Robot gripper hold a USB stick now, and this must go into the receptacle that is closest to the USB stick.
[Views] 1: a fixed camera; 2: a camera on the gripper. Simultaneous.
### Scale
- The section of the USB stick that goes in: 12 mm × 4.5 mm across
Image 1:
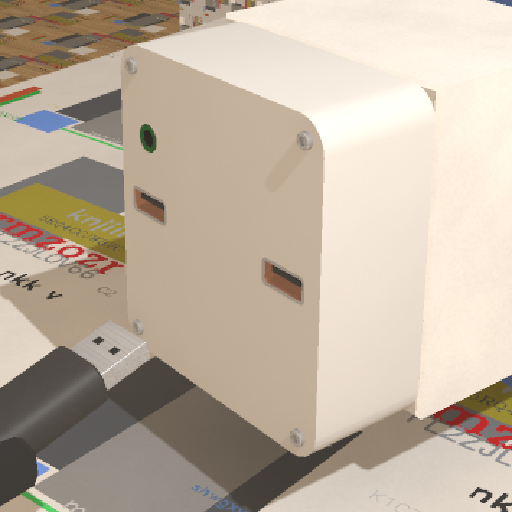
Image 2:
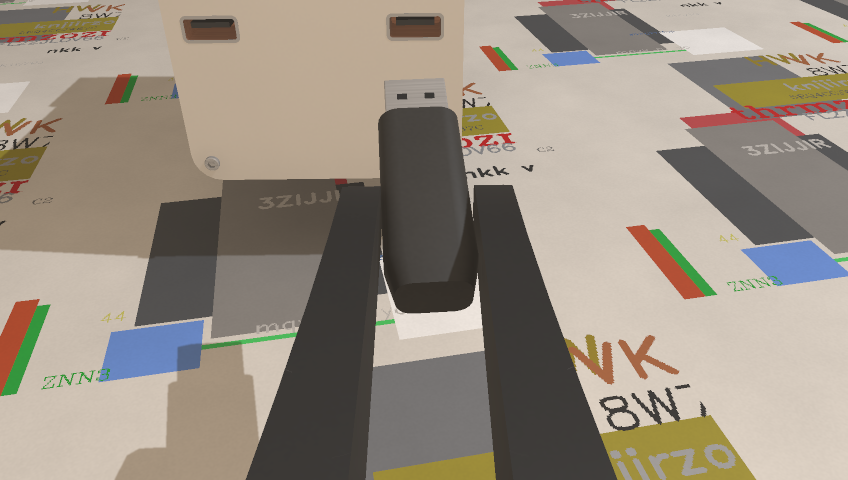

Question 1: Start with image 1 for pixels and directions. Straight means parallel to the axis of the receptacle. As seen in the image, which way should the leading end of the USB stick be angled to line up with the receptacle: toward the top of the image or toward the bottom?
bottom
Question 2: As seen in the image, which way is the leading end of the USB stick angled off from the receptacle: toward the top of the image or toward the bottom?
top
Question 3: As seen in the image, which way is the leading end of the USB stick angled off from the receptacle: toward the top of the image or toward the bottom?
top
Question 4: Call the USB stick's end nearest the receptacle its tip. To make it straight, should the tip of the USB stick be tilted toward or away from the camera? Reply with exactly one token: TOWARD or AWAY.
AWAY
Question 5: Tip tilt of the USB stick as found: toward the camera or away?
As found, the tip is tilted 6° toward the camera.
